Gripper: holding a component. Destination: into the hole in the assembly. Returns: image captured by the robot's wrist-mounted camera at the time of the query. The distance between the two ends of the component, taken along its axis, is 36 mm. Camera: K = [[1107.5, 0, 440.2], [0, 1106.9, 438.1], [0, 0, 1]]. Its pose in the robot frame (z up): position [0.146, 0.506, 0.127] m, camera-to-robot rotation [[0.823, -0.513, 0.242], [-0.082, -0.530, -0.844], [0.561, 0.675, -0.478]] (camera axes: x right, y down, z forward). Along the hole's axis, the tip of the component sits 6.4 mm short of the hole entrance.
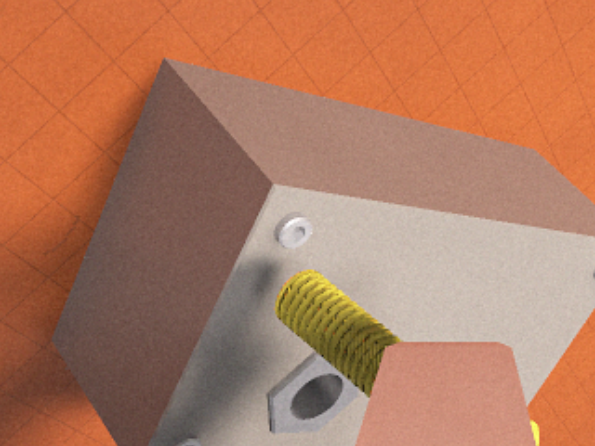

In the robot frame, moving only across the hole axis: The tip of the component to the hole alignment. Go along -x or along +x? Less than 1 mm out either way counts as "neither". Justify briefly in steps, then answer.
Move right ≈ -6.6 mm, along [0.97, 0.23, 0.00]
Move farther from the camera ≈ 29.8 mm, along [0.23, -0.97, 0.00]
x: -6.6 × 0.97 + 29.8 × 0.23 = 0.5 mm
So: neither
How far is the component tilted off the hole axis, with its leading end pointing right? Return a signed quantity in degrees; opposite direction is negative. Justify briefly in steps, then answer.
Leading end at (297, 295)
10 mm back along its center line: (350, 339)
If it were straight, that would be at (339, 345)
The difference has a component of 12.7 px right
At about 8.24 px/mm, that's 12.7 / 8.24 = 1.5 mm
Its back end leans asin(1.5 / 10) = 9° that way, so its leading end points left
So: -9
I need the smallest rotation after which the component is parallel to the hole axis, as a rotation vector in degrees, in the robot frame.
[-1, -9, 0]
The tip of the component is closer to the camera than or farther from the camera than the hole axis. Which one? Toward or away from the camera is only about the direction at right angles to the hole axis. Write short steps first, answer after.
Leading end at (297, 295), hole at (317, 397)
Gap along the axis ≈ 6.4 mm
Pushed straight in, it lands at (272, 264)
Its miss has a component of 130.8 px closer to the camera
Scale that way ≈ 4.38 px/mm
Offset = 130.8 / 4.38 = 29.9 mm
So: Closer
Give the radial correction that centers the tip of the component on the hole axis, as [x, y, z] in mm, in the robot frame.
[0.3, -30.6, 0.0]
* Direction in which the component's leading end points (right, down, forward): [-0.69, -0.59, 0.42]
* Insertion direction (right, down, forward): [-0.56, -0.68, 0.48]
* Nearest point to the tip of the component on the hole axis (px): (338, 425)
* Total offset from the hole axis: 30.6 mm
